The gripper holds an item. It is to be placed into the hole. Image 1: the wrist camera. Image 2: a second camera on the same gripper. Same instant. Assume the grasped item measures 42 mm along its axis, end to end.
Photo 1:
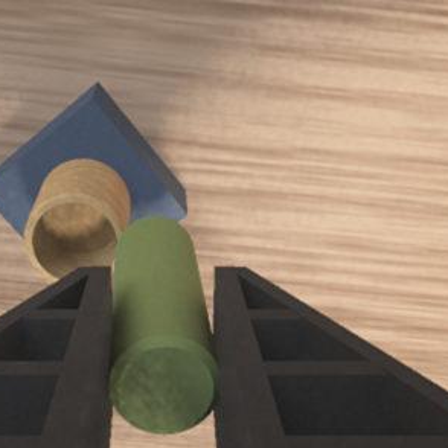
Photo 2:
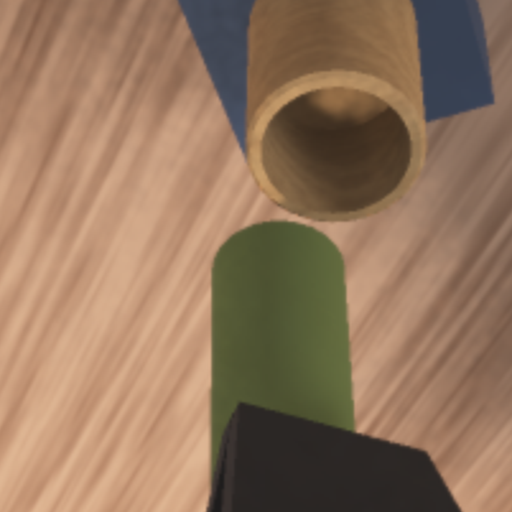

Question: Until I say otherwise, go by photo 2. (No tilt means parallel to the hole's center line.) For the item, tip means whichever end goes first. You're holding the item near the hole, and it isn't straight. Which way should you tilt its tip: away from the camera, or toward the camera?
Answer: away
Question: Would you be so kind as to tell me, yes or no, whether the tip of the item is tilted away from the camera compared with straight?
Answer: No
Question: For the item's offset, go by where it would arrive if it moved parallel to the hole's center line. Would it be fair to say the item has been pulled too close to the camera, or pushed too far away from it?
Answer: pushed
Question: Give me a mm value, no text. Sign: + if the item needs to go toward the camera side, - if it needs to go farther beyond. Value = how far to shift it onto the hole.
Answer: 10.4
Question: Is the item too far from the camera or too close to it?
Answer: Too far from the camera, by 10.4 mm.
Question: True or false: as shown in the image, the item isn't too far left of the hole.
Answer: False
